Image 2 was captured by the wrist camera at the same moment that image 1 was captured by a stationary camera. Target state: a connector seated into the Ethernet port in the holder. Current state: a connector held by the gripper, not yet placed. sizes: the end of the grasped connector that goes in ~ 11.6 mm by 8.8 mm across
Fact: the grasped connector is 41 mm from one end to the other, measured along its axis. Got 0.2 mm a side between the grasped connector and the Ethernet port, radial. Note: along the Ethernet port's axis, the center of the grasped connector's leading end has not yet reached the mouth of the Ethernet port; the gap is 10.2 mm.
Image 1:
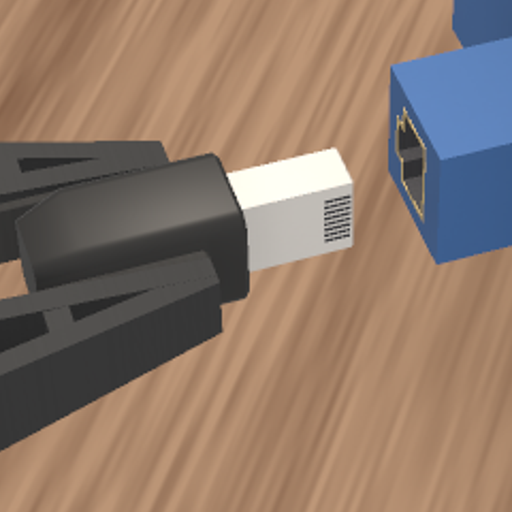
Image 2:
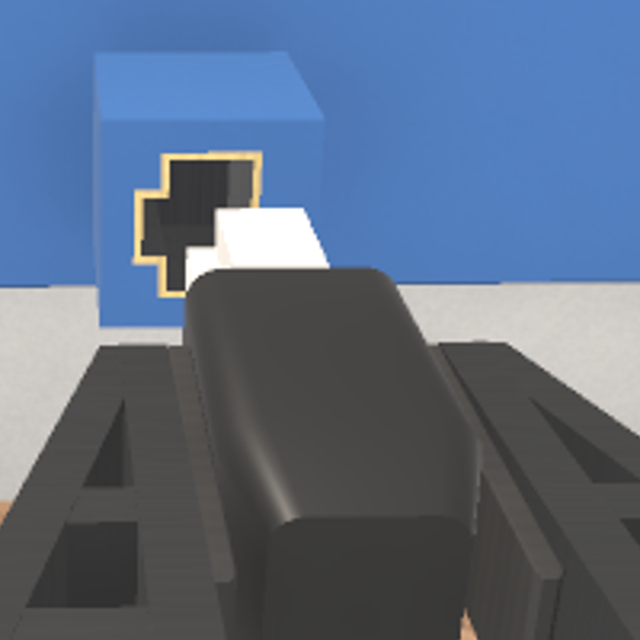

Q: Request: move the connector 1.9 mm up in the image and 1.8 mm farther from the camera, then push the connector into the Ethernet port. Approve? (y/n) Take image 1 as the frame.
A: Yes. It's already straight, so go ahead.
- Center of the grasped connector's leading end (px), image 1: (345, 197)
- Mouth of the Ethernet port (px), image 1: (413, 165)
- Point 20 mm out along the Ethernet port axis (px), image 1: (265, 201)
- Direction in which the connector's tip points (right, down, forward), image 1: [0.94, -0.23, 0.24]
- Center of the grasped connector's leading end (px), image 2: (255, 276)
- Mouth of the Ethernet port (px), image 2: (209, 226)
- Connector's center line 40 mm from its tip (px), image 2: (359, 591)
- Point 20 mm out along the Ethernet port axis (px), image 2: (238, 332)
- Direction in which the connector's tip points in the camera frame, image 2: [0.00, -0.41, 0.91]
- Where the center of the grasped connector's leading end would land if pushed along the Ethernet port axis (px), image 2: (239, 226)
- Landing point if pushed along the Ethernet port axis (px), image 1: (420, 178)
